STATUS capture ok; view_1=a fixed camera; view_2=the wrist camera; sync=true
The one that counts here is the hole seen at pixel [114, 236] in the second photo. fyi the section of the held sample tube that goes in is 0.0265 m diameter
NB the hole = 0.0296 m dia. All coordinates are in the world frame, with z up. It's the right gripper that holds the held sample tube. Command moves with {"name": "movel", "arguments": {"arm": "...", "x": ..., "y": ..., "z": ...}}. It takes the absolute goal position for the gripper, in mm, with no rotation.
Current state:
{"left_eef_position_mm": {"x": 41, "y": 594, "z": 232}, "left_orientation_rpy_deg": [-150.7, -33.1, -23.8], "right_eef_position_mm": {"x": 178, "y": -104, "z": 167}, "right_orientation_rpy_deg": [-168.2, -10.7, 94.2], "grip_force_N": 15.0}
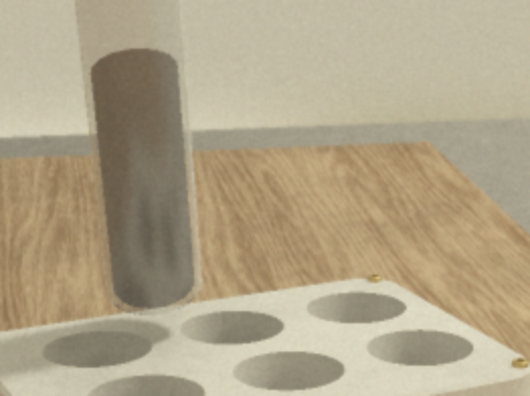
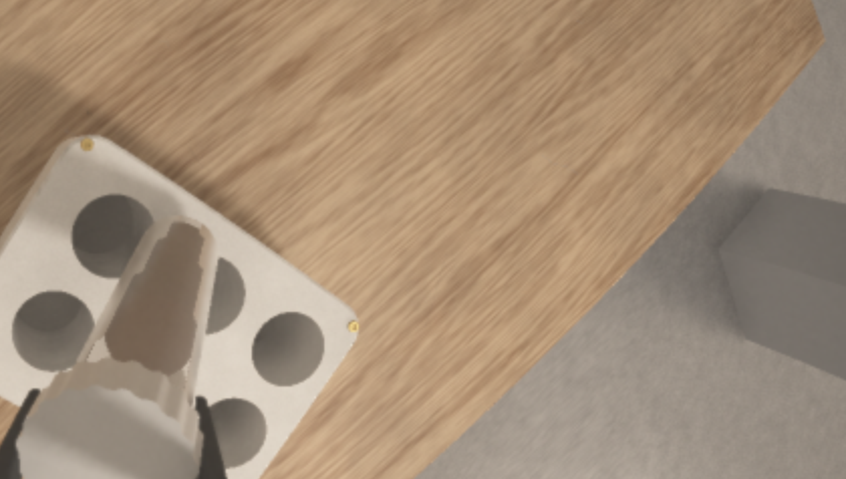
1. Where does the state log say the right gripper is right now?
{"x": 178, "y": -104, "z": 167}

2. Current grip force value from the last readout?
15.0 N
